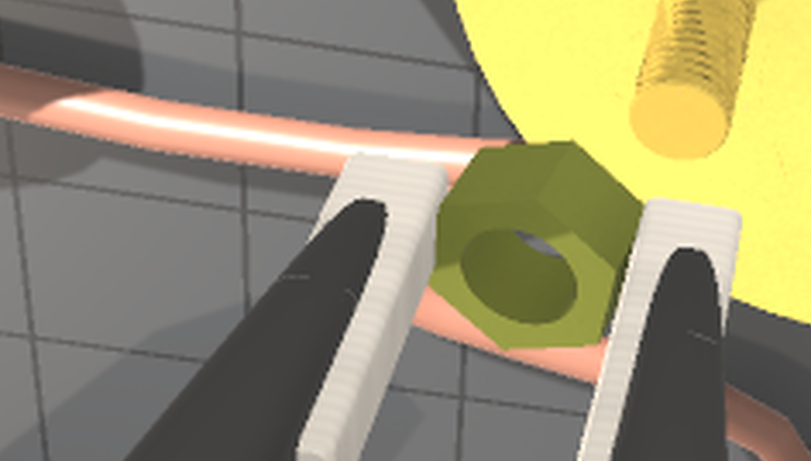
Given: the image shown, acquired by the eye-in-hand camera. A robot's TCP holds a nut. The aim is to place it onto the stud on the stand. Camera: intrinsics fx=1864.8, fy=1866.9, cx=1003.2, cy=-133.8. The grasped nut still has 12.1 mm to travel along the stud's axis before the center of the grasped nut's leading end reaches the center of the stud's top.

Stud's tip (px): (678, 123)
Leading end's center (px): (557, 213)
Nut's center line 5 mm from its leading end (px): (535, 250)
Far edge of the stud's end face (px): (667, 160)
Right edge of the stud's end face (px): (727, 135)
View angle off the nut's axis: 46 deg
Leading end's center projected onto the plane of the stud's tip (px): (585, 127)
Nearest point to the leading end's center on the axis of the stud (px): (656, 209)
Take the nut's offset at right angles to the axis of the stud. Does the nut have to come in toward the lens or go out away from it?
in
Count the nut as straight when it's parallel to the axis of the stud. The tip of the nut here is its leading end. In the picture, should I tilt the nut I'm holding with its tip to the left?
Yes
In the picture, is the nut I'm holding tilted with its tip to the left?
No
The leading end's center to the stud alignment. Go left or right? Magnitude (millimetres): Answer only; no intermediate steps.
8.3 mm right
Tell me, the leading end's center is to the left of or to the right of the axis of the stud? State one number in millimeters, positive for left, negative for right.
8.3
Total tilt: 10 deg
